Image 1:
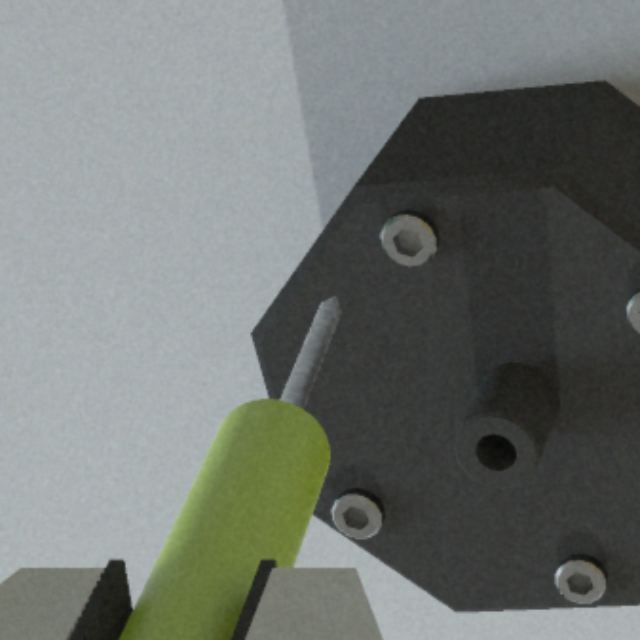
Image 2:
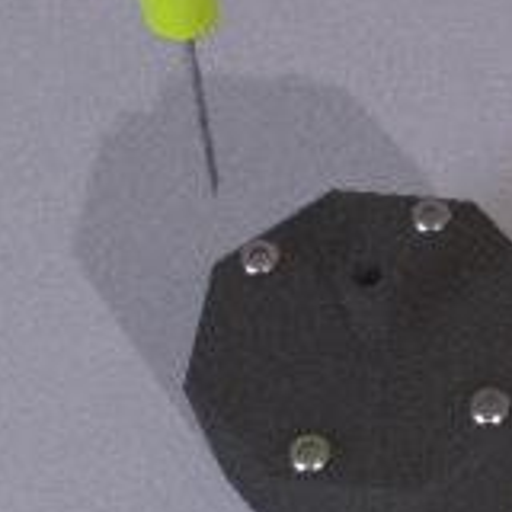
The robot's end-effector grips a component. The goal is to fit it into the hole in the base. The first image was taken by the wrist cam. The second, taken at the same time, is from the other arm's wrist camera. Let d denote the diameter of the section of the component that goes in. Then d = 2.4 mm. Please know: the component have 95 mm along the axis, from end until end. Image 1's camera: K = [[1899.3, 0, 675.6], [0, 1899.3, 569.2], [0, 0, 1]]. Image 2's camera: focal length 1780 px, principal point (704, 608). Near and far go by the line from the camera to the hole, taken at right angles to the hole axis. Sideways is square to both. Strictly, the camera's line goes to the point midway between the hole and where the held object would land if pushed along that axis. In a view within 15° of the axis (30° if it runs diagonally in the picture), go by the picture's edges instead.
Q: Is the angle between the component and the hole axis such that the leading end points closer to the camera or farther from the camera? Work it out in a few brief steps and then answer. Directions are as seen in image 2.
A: Leading end at (214, 196)
30 mm back along its center line: (187, 50)
If it were straight, that would be at (165, 67)
The difference has a component of 12.8 px farther from the camera
At about 5.35 px/mm, that's 12.8 / 5.35 = 2.4 mm
Its rear end leans asin(2.4 / 30) = 5° that way, so its leading end points closer to the camera
Answer: closer
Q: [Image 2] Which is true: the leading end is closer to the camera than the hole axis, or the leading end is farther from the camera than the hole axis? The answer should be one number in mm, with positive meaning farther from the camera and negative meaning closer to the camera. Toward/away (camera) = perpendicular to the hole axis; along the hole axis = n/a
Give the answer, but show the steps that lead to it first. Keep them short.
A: Image 2: leading end at (214, 196), hole at (367, 274)
Image 1: leading end at (335, 297), hole at (496, 452)
Let g be the gap along the axis, d the offset away from image 2's camera, and s the offset to the right in image 2
s ≈ -19.4 mm
In image 2 it looks 17.2 mm out along the axis: 0.59 g + 0.81 d + 0.05 s = 17.2
In image 1 it looks -8.3 mm out along the axis: 0.54 g - 0.83 d - 0.16 s = -8.3
Solving: g = 6.3 mm, d = 17.8 mm
Answer: 17.8
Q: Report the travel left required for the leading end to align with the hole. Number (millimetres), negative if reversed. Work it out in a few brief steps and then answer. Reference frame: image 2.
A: Leading end at (214, 196), hole at (367, 274)
Gap along the axis ≈ 6.2 mm
Pushed straight in, it lands at (223, 220)
Its miss has a component of 121.5 px left
Scale that way ≈ 6.26 px/mm
Offset = 121.5 / 6.26 = 19.4 mm
Answer: -19.4
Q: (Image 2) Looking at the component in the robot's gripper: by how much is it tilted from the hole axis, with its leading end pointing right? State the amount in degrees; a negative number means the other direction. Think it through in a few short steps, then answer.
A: Leading end at (214, 196)
30 mm back along its center line: (187, 50)
If it were straight, that would be at (165, 67)
The difference has a component of 26.1 px right
At about 7.03 px/mm, that's 26.1 / 7.03 = 3.7 mm
Its rear end leans asin(3.7 / 30) = 7° that way, so its leading end points left
Answer: -7
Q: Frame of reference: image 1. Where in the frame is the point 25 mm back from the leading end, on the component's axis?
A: (295, 395)
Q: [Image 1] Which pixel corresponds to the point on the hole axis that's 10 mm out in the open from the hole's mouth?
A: (476, 496)
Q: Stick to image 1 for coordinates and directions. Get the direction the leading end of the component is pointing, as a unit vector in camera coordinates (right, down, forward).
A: [0.00, -0.50, 0.86]
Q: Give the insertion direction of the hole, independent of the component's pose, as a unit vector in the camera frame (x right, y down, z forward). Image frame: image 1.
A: [0.14, -0.54, 0.83]
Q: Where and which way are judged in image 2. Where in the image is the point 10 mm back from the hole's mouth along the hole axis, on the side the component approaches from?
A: (357, 236)
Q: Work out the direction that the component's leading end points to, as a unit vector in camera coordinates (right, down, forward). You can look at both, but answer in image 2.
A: [-0.11, 0.51, 0.85]
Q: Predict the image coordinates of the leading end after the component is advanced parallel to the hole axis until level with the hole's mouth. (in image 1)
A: (351, 273)
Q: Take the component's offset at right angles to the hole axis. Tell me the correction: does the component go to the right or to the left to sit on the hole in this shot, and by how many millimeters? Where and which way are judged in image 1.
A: To the right, 23.8 millimeters
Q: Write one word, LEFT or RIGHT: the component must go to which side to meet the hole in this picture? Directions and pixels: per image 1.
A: RIGHT
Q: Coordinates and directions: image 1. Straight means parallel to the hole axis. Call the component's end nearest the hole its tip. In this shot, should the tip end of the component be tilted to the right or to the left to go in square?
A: It should be tilted to the right.
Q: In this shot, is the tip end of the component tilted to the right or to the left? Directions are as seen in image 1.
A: It's tilted to the left.
